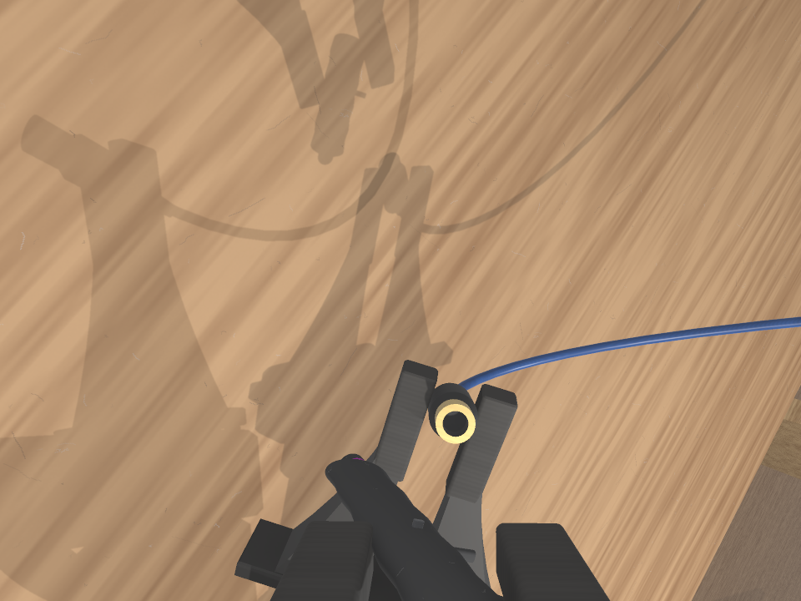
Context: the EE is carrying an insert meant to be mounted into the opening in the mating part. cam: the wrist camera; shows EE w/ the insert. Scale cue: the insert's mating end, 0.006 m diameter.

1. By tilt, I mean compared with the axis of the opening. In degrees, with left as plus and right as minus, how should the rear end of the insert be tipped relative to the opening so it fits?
+21°
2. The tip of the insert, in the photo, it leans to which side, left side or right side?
left
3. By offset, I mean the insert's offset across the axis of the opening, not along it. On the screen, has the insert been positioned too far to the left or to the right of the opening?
It has been positioned too far to the left.
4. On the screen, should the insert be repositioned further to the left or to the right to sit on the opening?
It should be repositioned further to the right.
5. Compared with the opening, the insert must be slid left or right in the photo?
Right
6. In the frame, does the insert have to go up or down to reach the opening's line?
It has to go up in the frame.
